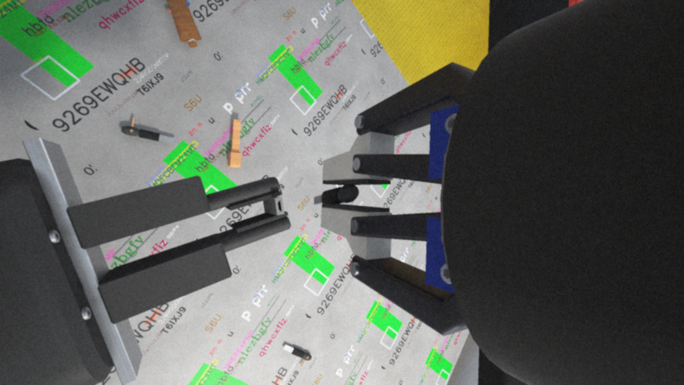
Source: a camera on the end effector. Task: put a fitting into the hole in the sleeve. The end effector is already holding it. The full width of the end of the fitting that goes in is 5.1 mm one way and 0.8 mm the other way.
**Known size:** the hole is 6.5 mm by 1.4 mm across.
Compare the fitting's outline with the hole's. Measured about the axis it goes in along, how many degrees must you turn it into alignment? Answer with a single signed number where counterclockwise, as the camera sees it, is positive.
+11 degrees
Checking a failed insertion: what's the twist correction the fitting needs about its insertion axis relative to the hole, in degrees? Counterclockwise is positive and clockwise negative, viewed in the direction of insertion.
11°
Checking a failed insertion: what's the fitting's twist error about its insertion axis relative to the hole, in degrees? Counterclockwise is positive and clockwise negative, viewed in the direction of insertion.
-11°
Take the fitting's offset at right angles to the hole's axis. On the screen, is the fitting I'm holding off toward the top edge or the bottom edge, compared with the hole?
top
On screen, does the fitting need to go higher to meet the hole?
No
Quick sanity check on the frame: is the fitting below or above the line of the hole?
Above
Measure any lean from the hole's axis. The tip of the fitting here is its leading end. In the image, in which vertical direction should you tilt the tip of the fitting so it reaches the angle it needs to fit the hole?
Up
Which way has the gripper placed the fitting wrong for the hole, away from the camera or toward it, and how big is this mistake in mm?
Away from the camera, 12 mm.
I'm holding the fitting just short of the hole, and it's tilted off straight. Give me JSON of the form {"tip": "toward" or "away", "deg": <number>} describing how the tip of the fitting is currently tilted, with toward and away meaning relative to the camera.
{"tip": "away", "deg": 2}
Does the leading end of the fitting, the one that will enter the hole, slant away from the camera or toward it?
away
